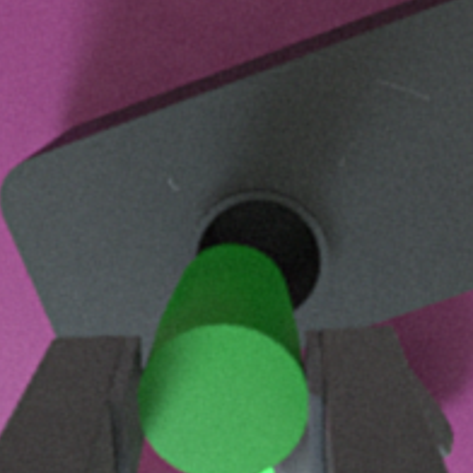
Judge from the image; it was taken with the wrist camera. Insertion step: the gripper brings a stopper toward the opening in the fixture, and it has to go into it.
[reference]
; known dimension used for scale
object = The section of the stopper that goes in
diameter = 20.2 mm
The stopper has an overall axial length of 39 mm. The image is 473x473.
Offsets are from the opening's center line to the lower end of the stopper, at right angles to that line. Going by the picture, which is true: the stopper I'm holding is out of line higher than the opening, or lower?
lower
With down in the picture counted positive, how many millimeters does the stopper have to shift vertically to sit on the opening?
-3.1 mm
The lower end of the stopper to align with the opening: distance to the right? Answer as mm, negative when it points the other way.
3.9
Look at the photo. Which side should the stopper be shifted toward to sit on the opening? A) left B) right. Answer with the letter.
B
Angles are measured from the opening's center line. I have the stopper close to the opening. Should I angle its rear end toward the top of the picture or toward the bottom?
Top
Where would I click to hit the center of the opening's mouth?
[258, 261]
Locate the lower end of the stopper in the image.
[231, 297]
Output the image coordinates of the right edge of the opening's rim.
[321, 262]
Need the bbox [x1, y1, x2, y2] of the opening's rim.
[195, 199, 321, 322]
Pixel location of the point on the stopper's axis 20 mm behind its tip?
[227, 346]
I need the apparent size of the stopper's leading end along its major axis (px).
110
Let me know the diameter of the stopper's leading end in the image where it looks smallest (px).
103
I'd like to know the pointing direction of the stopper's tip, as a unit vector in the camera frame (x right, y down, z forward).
[-0.01, -0.41, 0.91]
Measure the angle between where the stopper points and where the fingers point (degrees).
0
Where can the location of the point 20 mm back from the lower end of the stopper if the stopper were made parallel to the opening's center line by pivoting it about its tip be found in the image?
[224, 334]
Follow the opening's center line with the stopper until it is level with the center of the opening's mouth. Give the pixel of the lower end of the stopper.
[235, 280]
